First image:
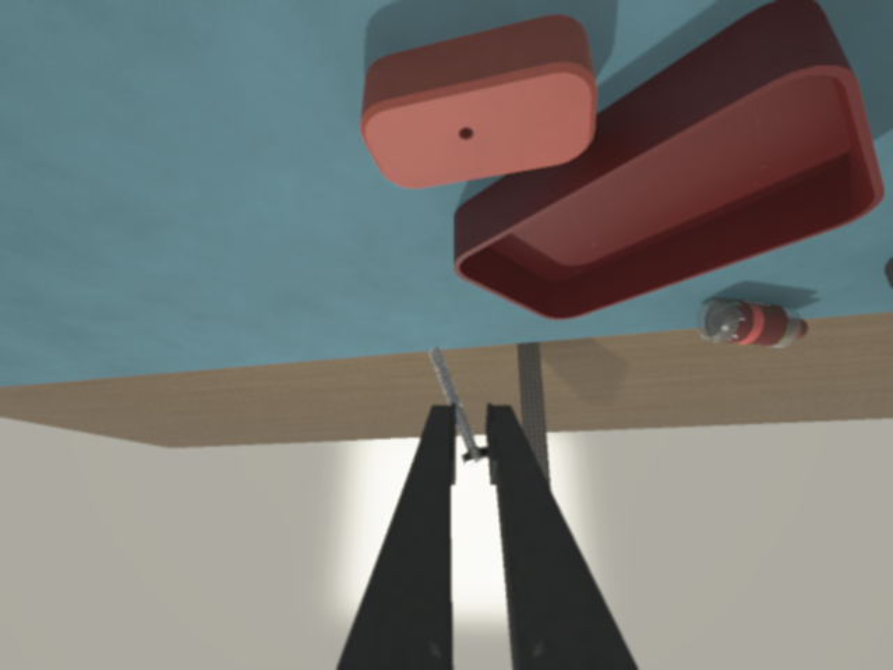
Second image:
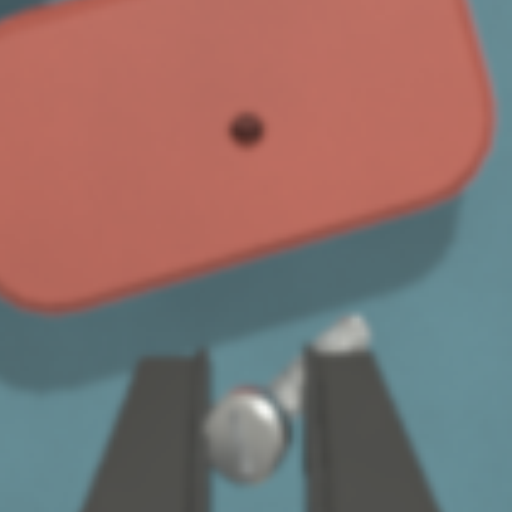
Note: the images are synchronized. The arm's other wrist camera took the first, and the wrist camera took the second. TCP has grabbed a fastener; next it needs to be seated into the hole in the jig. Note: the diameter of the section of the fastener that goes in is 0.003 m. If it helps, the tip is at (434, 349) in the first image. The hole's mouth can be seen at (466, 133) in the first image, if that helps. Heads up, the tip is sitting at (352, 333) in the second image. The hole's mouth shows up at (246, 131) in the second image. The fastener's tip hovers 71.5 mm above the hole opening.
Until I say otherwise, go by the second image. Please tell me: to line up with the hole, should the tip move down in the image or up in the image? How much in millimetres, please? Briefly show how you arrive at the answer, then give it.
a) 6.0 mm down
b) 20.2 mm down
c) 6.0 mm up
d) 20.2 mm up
Tip at (352, 333), hole at (246, 131)
Gap along the axis ≈ 71.5 mm
Pushed straight in, it lands at (315, 180)
Its miss has a component of 49.5 px down in the image
Scale that way ≈ 8.21 px/mm
Offset = 49.5 / 8.21 = 6.0 mm
Answer: c
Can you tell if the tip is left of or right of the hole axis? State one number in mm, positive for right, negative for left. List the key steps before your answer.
Tip at (352, 333), hole at (246, 131)
Gap along the axis ≈ 71.5 mm
Pushed straight in, it lands at (315, 180)
Its miss has a component of 69.1 px right
Scale that way ≈ 7.88 px/mm
Offset = 69.1 / 7.88 = 8.8 mm
Answer: 8.8
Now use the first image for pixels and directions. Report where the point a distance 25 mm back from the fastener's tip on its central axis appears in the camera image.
(474, 455)
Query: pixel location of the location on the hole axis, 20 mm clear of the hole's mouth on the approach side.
(467, 187)
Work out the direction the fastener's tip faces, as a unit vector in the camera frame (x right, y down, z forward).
[-0.34, -0.87, 0.36]
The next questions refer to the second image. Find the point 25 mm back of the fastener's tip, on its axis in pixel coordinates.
(247, 435)
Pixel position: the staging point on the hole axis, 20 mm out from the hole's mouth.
(246, 156)
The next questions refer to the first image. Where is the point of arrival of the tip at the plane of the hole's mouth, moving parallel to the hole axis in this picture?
(437, 116)
